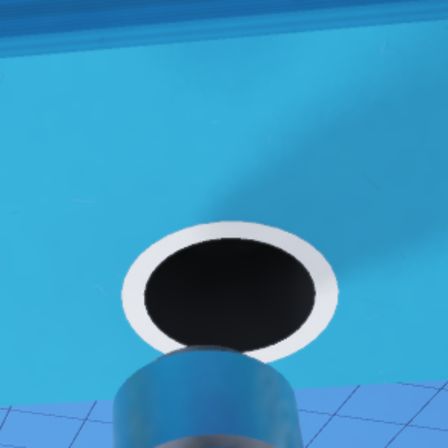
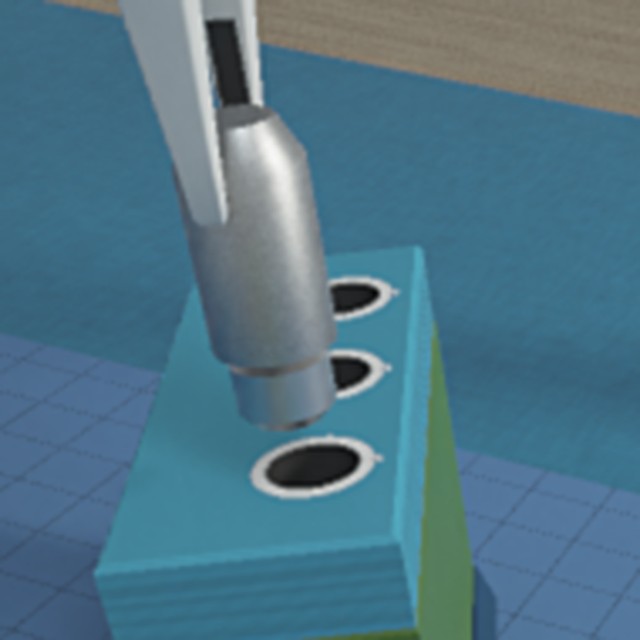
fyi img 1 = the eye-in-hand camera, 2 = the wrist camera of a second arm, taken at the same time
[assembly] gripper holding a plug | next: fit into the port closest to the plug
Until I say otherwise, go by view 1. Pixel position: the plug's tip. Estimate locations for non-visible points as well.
(202, 386)

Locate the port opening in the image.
(229, 297)

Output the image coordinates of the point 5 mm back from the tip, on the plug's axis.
(206, 431)

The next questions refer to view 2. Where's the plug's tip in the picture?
(290, 416)

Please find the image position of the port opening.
(313, 466)

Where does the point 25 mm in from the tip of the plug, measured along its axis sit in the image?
(262, 280)

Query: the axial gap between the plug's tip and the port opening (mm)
11.9 mm

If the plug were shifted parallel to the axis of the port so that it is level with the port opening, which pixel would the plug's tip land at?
(302, 475)

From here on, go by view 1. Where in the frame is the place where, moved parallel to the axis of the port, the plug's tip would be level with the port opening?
(197, 289)

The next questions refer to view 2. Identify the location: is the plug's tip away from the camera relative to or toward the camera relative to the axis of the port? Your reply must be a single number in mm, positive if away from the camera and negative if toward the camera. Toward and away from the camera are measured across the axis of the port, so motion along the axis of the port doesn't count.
-3.0

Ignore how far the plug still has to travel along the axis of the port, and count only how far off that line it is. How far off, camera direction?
3.0 mm too close to the camera.

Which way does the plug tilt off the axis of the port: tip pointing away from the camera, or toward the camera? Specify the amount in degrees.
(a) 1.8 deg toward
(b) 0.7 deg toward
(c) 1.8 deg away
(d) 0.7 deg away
a

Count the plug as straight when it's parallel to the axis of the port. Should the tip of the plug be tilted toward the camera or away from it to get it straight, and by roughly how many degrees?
Away from the camera, 1.8°

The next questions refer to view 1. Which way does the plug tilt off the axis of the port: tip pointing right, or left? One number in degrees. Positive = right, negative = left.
-1.9

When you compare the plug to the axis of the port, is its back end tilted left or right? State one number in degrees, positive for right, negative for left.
+1.9
